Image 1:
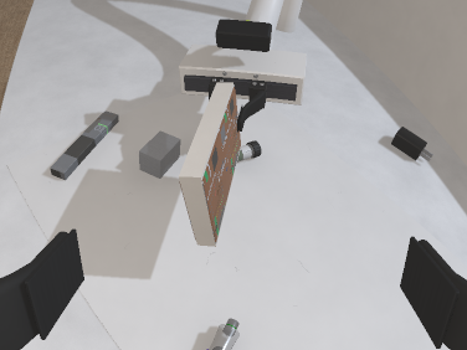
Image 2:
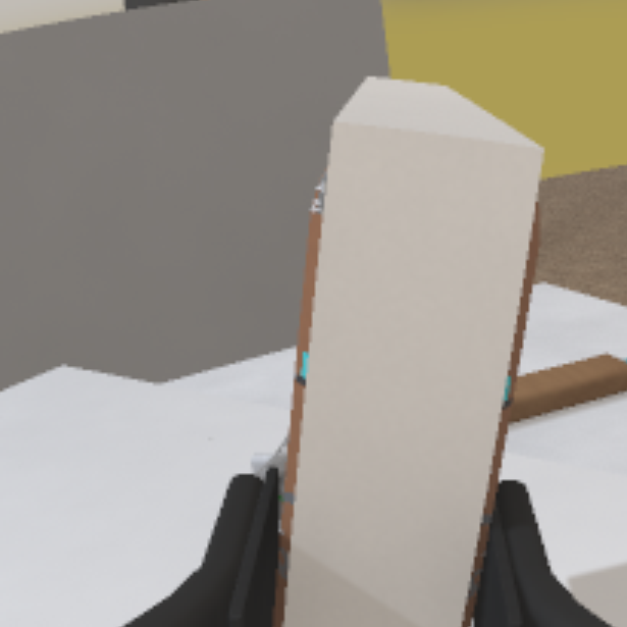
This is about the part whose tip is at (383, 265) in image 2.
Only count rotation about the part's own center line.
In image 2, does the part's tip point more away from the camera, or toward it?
Away
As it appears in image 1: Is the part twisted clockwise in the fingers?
No
